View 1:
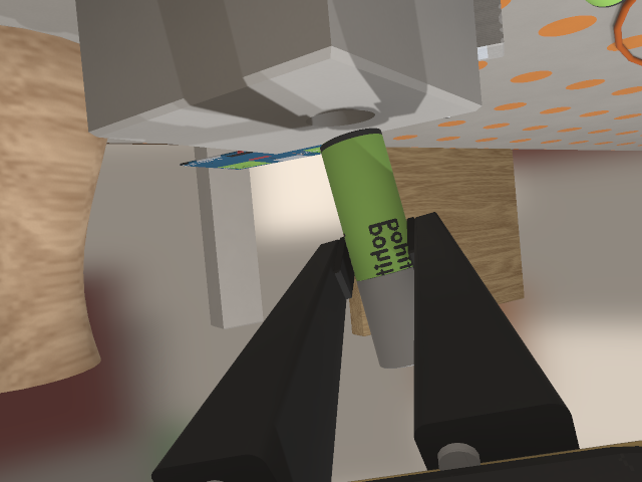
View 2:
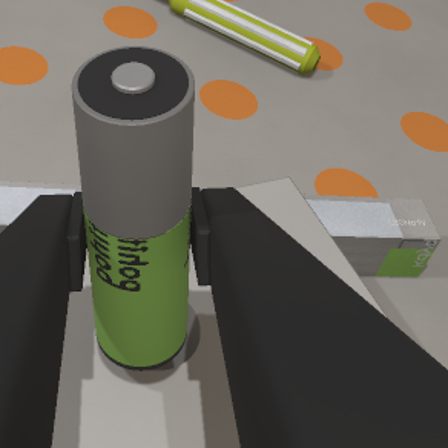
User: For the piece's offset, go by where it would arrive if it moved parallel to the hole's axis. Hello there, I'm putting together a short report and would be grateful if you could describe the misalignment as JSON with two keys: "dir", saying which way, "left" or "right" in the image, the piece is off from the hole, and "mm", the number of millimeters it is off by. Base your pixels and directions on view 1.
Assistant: {"dir": "right", "mm": 2}
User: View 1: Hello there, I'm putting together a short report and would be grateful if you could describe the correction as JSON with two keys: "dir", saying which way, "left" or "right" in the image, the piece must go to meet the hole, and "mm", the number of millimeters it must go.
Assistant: {"dir": "left", "mm": 2}
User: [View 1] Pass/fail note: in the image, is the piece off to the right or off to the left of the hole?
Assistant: Off to the right
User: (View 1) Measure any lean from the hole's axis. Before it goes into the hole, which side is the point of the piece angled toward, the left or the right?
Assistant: It's angled toward the left.
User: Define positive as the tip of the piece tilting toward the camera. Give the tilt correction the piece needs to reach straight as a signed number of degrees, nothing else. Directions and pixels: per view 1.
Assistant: 3
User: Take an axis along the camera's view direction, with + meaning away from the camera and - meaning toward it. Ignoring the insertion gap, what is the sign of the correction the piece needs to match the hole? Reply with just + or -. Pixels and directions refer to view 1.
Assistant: +
